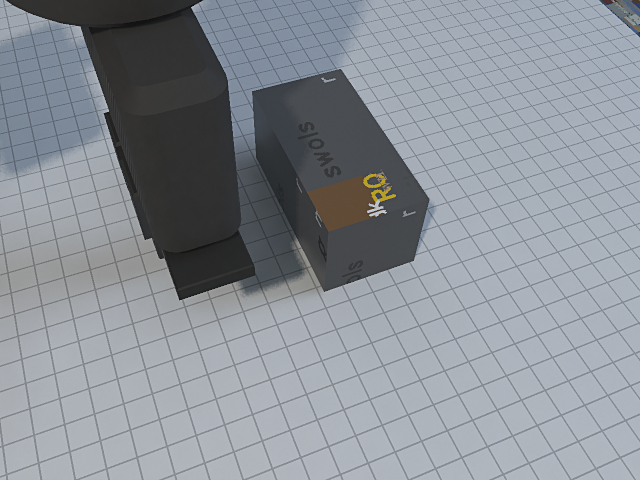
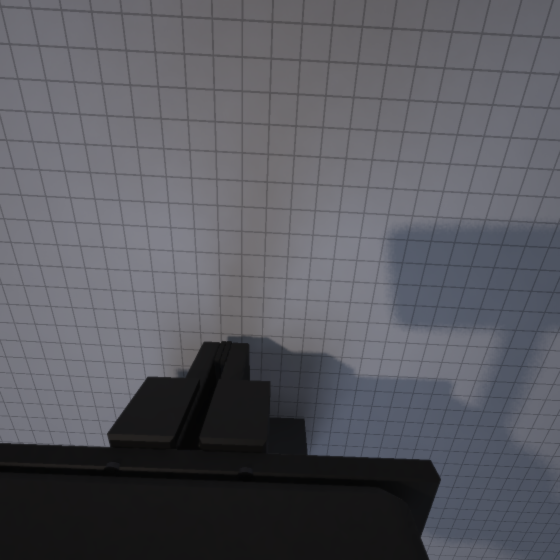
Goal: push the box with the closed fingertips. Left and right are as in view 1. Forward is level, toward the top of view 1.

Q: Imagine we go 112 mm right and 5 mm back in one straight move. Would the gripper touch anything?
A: Yes
